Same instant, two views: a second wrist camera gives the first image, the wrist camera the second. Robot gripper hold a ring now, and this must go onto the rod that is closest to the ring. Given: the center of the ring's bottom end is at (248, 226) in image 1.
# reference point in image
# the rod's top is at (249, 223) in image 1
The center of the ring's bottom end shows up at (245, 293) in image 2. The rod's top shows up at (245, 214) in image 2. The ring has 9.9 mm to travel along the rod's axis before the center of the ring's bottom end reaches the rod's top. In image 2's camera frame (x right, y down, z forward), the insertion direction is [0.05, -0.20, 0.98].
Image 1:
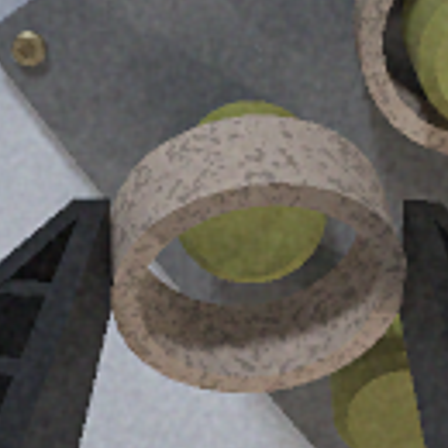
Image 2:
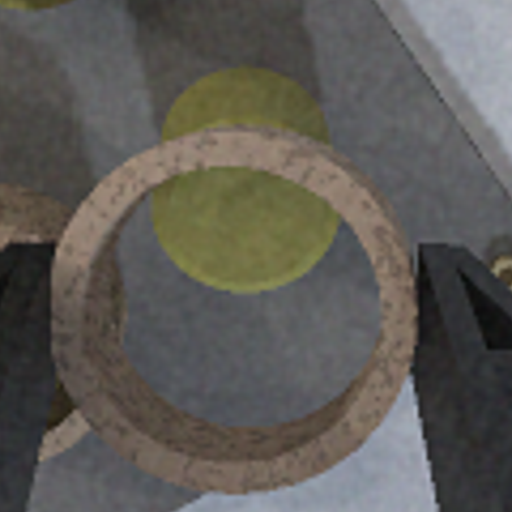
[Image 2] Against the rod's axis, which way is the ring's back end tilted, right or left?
Left

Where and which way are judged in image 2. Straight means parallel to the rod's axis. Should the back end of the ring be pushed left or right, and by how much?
Right, 7°

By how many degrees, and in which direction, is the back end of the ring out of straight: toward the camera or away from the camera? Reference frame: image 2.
16°, toward the camera

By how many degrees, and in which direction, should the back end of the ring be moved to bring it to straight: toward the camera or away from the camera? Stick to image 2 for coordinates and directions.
16°, away from the camera

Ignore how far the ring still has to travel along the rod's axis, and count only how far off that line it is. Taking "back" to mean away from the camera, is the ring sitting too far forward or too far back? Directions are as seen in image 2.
too far back
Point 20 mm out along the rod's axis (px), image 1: (247, 298)
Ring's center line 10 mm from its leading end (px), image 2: (232, 312)
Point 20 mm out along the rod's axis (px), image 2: (246, 297)
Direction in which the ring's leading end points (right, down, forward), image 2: [0.17, 0.07, 0.98]
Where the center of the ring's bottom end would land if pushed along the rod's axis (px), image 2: (245, 253)
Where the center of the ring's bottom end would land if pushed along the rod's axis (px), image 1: (249, 192)
